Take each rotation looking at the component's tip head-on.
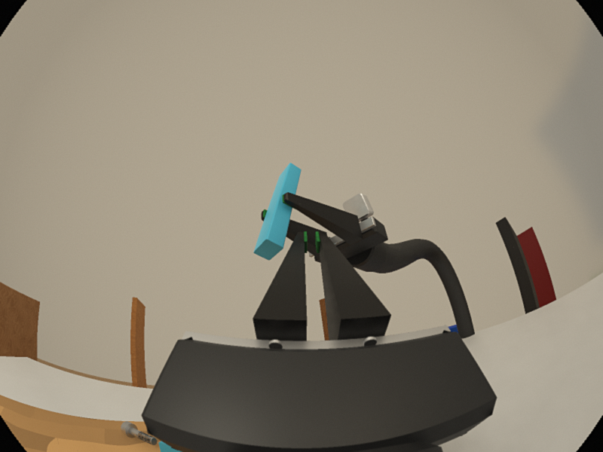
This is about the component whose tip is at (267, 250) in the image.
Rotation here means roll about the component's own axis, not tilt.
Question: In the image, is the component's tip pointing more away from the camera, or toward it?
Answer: Toward
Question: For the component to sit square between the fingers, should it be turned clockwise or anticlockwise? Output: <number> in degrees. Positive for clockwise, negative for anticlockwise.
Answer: +10
